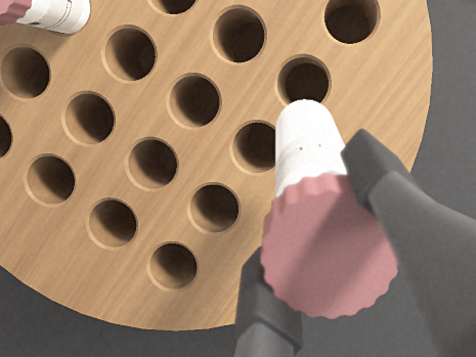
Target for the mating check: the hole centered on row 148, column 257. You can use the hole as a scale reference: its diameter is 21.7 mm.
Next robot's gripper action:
Tilt the held tube's tail end 4 degrees to the left and 8 degrees toward the top of the picture, pivoting on its tip. Move the held tube 21.8 mm to the left and 10.3 mm toward the bottom of the picture. Then slide it straight in.
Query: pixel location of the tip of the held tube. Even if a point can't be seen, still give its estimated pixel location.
[304, 128]
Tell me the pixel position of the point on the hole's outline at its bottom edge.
[257, 173]
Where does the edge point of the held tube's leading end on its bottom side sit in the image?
[304, 154]
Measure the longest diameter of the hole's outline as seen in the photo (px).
51 px
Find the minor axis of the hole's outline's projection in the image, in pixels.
50 px
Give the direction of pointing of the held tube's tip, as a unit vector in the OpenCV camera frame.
[-0.02, -0.36, 0.93]
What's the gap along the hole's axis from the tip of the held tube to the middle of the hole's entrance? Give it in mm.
Hard to tell when looking along the axis: about 23 to 51 mm. A side view would settle it.
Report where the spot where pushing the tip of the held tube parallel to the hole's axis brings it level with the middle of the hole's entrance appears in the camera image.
[308, 123]
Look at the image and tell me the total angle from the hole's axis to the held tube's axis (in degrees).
10 degrees
